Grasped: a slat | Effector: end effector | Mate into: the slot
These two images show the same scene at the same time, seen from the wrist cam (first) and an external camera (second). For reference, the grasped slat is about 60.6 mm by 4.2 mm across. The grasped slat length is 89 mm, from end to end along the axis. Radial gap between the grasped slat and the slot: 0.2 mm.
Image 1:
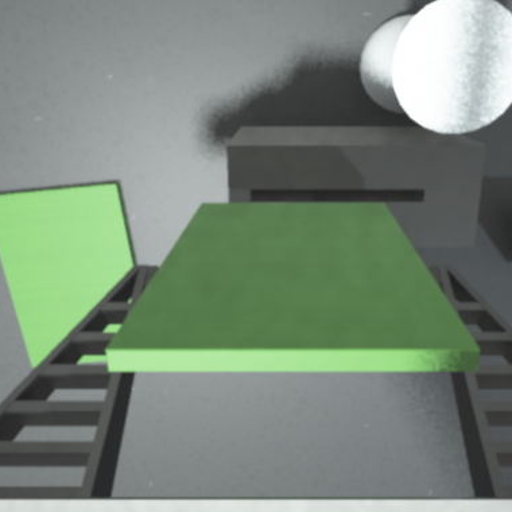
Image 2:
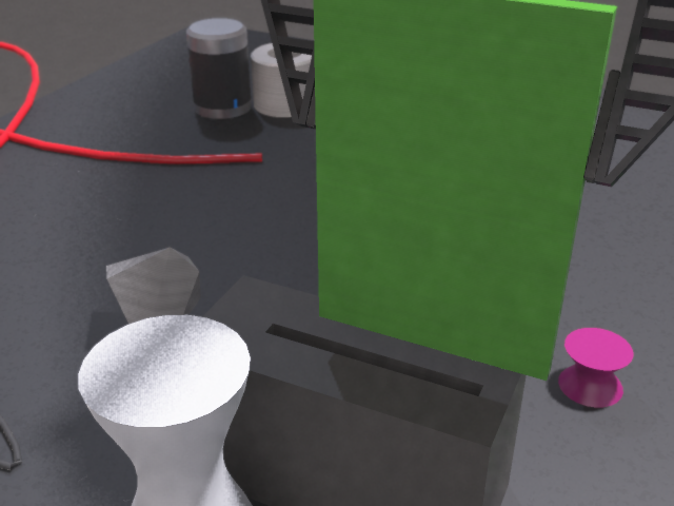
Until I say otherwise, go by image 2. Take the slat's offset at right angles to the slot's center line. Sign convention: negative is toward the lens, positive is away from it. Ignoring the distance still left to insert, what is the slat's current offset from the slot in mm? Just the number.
-3.1
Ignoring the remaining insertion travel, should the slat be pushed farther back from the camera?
Yes.
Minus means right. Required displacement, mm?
15.3 mm
